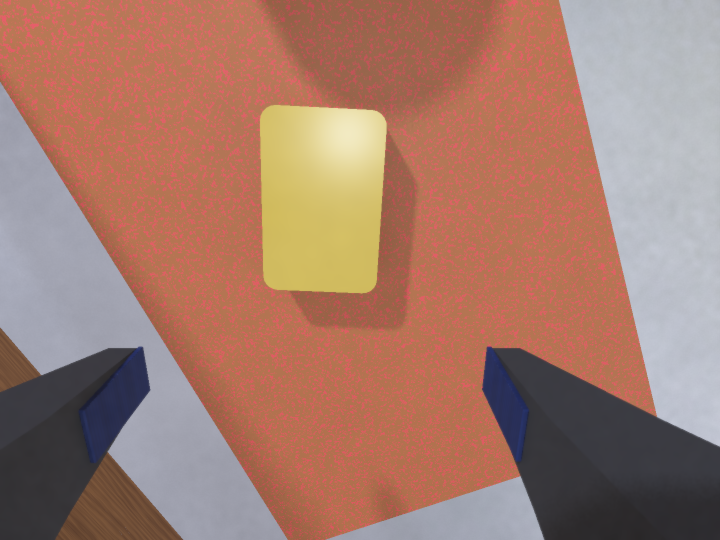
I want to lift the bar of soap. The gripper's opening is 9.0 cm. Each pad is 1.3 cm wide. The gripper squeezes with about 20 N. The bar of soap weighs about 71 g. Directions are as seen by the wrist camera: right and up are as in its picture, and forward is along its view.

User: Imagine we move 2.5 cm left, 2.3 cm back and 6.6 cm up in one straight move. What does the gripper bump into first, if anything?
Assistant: Nothing

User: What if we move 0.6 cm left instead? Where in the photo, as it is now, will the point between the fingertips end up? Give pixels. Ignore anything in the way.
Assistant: [293, 368]

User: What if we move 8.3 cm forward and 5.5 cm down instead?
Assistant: [334, 449]

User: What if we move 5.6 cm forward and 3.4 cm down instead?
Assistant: [330, 424]

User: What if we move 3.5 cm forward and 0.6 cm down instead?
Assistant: [326, 364]
